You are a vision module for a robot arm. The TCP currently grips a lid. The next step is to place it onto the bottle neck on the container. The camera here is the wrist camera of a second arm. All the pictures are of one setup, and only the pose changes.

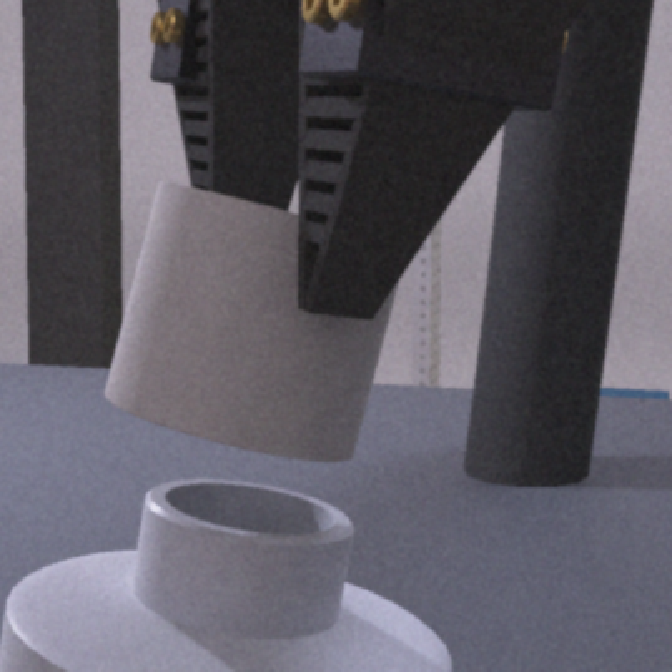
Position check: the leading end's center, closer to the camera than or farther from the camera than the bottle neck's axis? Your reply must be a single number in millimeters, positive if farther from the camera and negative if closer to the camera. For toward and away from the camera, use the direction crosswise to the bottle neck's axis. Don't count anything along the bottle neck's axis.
-2

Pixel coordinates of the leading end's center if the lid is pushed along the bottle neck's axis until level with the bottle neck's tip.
[216, 506]

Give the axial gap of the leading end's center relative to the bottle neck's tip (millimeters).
12

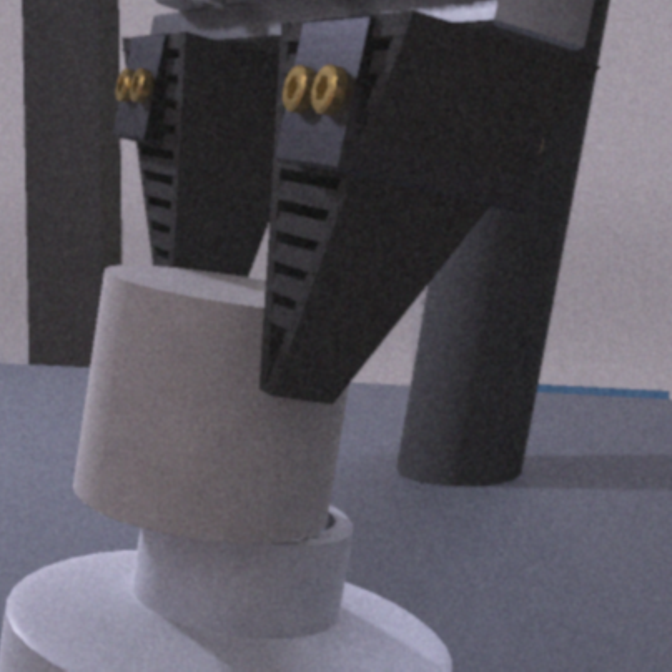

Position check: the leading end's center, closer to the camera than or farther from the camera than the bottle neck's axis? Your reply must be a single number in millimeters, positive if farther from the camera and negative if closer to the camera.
-3

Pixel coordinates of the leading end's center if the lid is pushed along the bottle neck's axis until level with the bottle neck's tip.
[200, 504]

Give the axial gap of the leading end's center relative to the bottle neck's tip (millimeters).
0
